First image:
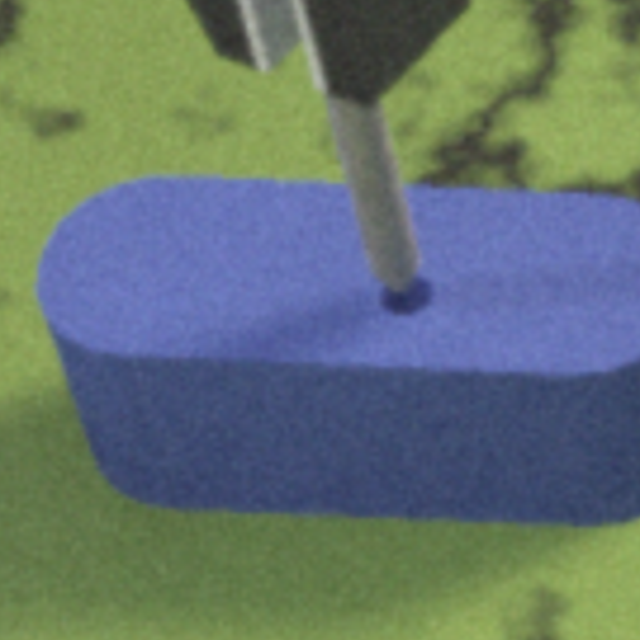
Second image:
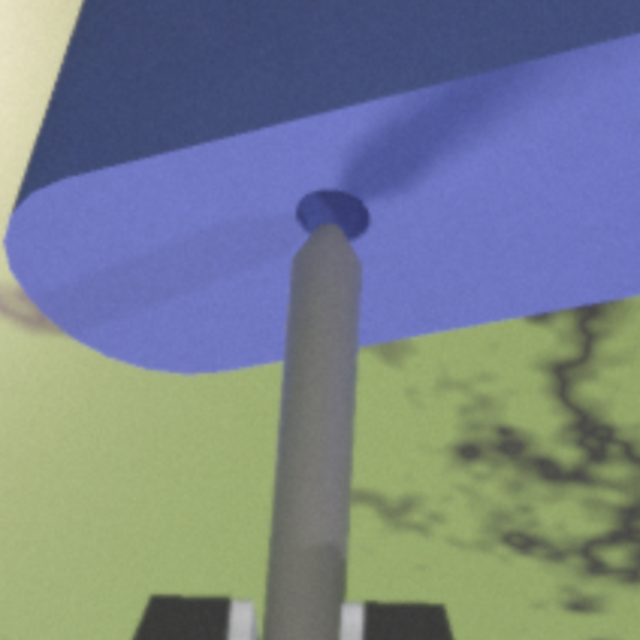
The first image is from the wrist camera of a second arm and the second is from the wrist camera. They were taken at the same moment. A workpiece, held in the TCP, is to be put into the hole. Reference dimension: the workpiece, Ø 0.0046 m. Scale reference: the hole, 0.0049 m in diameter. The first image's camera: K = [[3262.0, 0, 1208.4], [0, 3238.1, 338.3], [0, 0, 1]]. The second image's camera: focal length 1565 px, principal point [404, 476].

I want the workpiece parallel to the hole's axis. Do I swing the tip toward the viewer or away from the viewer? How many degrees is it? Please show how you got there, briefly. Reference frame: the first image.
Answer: If it were straight, the workpiece would be seen about 41° from end-on
It's seen about 47° from end-on
Its back end leans 47 - 41 = 6° away from the viewer, so its tip points toward the viewer
Answer: Away, 6°
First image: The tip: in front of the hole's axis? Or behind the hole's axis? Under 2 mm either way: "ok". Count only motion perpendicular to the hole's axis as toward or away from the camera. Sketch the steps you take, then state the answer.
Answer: The first image: tip at [400, 284], hole at [405, 293]
The second image: tip at [328, 232], hole at [333, 216]
Let g be the gap along the axis, d the offset away from the first image's camera, and s the offset to the right in the first image
s ≈ -0.3 mm
In the first image it looks 0.9 mm out along the axis: 0.66 g + 0.75 d = 0.9
In the second image it looks -0.1 mm across the axis (right is positive): 0.78 d - 0.62 s = -0.1
Solving: g = 1.8 mm, d = -0.4 mm
Answer: ok
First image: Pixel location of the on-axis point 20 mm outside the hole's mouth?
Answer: [374, 145]
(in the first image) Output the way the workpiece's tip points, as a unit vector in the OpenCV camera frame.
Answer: [0.00, 0.70, 0.71]
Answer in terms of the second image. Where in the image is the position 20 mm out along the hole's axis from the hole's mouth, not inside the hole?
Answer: [286, 469]
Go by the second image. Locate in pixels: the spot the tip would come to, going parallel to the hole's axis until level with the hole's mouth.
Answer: [332, 211]
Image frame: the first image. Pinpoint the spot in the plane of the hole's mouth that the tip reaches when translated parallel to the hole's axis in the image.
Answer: [402, 297]
